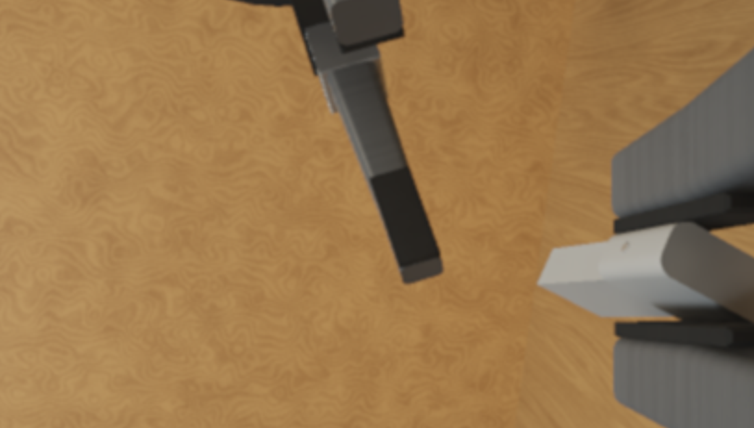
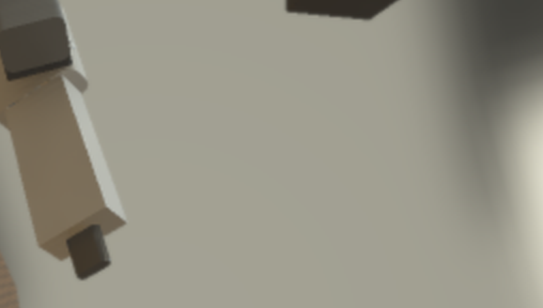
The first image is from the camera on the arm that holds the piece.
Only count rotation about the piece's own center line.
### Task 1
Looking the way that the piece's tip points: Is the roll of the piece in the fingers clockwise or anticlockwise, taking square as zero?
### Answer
clockwise
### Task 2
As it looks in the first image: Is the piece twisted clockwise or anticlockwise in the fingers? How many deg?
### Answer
26.0° clockwise
